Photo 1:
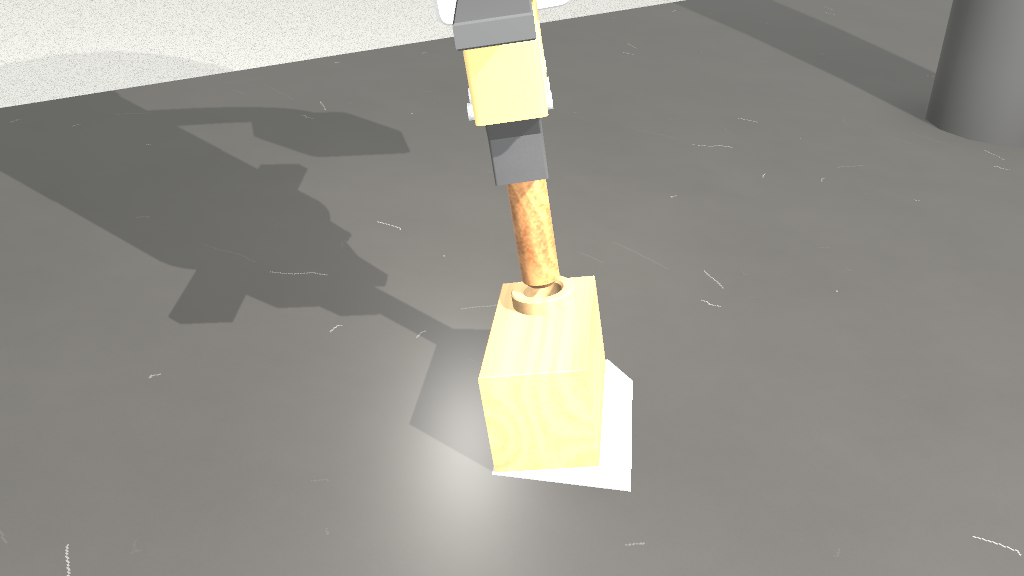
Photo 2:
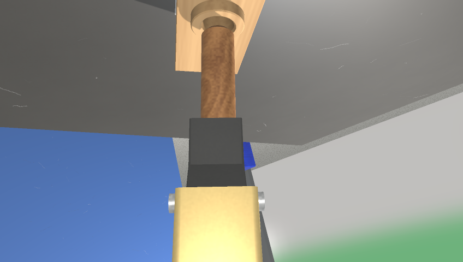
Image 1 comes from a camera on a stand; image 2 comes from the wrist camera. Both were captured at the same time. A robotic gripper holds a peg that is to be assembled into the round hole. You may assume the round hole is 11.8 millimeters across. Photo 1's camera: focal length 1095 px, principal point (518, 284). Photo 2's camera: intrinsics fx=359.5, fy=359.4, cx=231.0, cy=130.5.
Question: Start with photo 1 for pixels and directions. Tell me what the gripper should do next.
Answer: It's lined up and straight, so push it straight in.
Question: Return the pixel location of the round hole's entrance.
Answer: (542, 288)
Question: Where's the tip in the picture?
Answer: (541, 282)
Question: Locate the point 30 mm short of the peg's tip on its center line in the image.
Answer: (527, 190)
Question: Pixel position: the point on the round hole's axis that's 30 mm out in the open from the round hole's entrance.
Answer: (528, 196)
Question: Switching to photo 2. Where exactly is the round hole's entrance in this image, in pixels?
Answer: (217, 27)
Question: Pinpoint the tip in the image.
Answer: (217, 31)
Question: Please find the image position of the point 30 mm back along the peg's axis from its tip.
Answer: (218, 110)
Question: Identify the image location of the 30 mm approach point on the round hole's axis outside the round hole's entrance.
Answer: (218, 105)
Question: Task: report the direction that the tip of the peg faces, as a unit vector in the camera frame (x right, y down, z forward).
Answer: [-0.02, -0.95, 0.31]
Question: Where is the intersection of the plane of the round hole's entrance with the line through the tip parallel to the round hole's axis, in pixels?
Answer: (217, 27)
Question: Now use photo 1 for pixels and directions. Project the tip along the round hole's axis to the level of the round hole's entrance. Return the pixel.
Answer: (542, 288)
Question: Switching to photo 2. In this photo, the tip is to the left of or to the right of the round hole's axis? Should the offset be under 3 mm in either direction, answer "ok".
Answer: ok
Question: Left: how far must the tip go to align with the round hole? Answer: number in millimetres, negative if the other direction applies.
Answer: 0
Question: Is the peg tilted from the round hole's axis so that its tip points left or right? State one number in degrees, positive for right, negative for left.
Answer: 0
